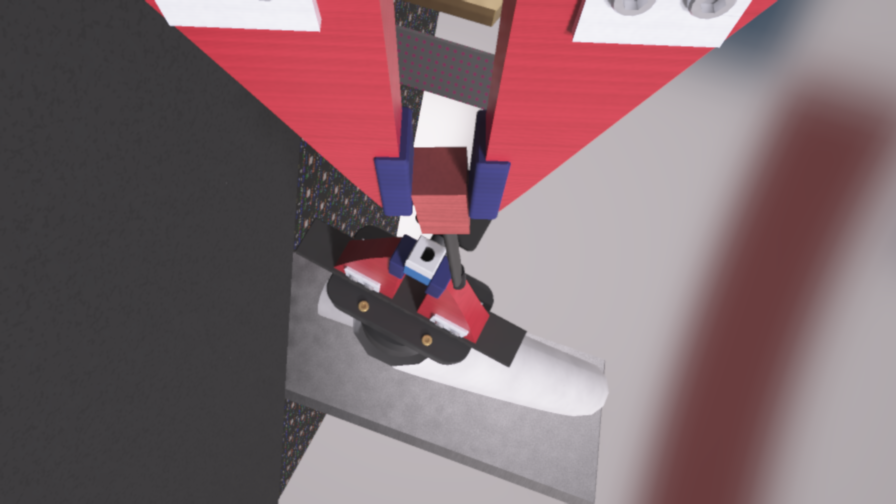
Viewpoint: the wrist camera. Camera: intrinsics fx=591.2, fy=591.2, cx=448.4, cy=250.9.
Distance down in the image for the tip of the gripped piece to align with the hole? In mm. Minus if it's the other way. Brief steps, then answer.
Tip at (458, 282), hole at (427, 254)
Gap along the axis ≈ 11.1 mm
Pushed straight in, it lands at (453, 288)
Its miss has a component of 33.2 px down in the image
Scale that way ≈ 3.09 px/mm
Offset = 33.2 / 3.09 = 10.7 mm
Final answer: -10.7
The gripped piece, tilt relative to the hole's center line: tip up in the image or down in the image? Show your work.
Tip at (458, 282)
50 mm back along its center line: (445, 207)
If it were straight, that would be at (488, 247)
The difference has a component of 40.7 px up in the image
At about 4.41 px/mm, that's 40.7 / 4.41 = 9.2 mm
Its back end leans asin(9.2 / 50) = 11° that way, so its tip points down in the image
Final answer: Down
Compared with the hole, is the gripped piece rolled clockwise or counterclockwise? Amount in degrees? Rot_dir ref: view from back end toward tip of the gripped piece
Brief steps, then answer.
Across its tip, its midline runs from (451, 282) to (464, 282)
Matched to the hole, that would run from (452, 280) to (463, 285)
So it's rolled about 26° counterclockwise
Final answer: 26° counterclockwise
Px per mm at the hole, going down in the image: 3.1
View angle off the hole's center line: 13°
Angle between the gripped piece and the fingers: 6°
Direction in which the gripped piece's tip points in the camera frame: [0.07, 0.38, 0.92]
